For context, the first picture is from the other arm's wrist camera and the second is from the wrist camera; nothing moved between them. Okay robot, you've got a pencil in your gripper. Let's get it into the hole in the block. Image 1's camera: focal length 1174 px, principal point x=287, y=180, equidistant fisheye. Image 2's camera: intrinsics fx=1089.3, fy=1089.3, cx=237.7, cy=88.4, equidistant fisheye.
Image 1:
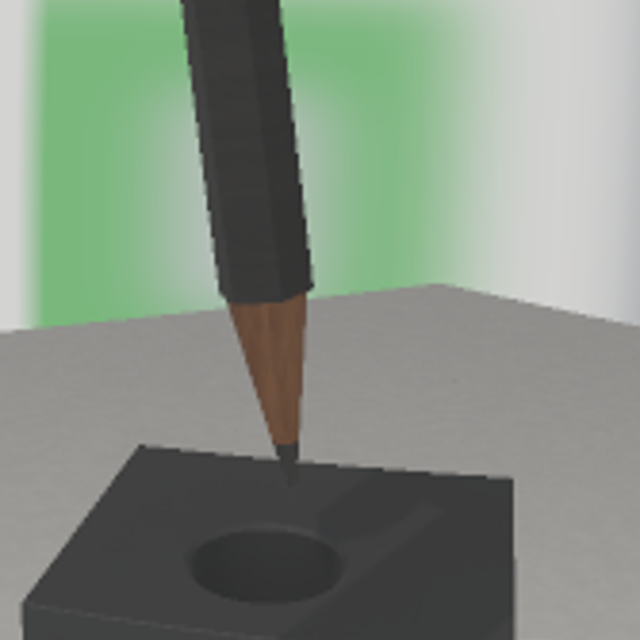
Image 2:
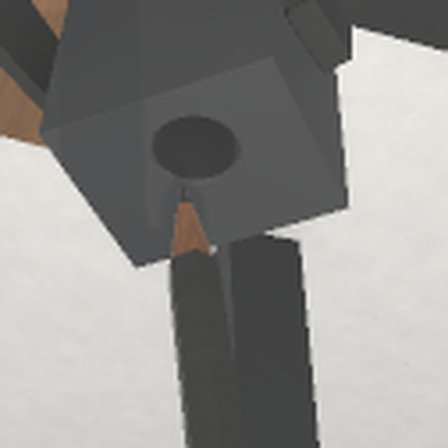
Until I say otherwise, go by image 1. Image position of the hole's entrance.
x=266, y=561
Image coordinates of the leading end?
x=291, y=485
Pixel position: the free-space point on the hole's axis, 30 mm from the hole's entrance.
x=272, y=290
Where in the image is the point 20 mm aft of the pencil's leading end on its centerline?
x=267, y=300
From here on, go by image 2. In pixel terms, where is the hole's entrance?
x=195, y=150
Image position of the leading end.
x=183, y=188
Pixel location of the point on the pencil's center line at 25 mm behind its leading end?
x=195, y=285
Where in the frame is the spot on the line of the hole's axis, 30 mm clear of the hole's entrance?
x=188, y=269
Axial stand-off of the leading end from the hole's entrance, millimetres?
9 mm
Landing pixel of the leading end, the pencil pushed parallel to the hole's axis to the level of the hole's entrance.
x=185, y=155
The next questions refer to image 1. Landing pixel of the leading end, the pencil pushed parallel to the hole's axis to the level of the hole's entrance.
x=289, y=560
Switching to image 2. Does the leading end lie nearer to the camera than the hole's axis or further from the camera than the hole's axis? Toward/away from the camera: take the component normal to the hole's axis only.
further
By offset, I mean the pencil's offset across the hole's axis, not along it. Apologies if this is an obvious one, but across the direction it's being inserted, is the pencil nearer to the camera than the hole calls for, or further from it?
further
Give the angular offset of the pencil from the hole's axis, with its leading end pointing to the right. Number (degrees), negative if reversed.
-7
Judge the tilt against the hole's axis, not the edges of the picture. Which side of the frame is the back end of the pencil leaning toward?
Right
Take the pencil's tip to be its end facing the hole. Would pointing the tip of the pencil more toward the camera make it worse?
No
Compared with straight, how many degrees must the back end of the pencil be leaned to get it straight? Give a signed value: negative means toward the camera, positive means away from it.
+5°
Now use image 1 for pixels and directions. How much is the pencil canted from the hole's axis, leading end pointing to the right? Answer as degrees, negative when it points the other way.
+8
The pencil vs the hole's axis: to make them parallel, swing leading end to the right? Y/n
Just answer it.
no
